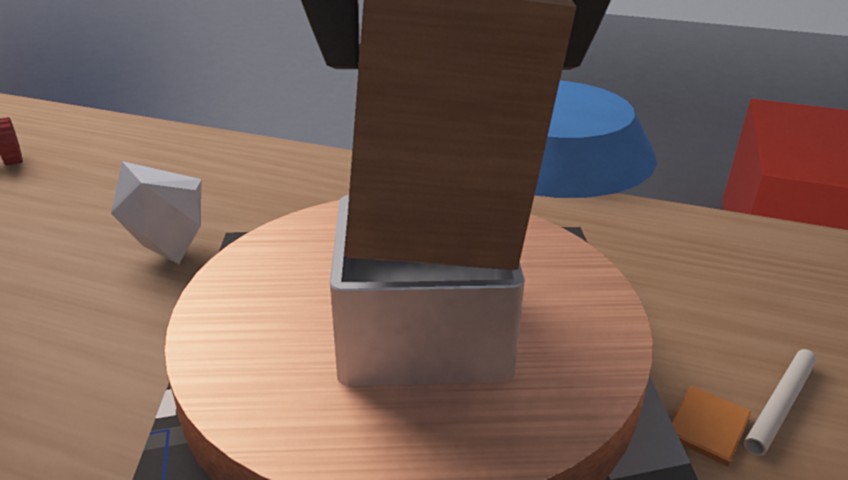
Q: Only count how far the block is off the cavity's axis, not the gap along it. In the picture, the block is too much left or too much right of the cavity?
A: Too much right

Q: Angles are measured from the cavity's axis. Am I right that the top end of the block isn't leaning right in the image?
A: No

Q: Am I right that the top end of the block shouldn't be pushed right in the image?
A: Yes

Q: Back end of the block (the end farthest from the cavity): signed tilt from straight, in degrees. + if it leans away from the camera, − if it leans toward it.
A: 3°

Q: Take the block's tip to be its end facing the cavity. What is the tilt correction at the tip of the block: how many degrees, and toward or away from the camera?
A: 3° away from the camera

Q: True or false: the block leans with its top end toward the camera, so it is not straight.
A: False

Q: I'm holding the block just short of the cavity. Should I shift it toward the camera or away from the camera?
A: I should shift it away from the camera.

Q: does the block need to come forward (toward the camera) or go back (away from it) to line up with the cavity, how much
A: back, 1.8 mm

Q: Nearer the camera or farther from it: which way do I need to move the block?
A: Farther from it.
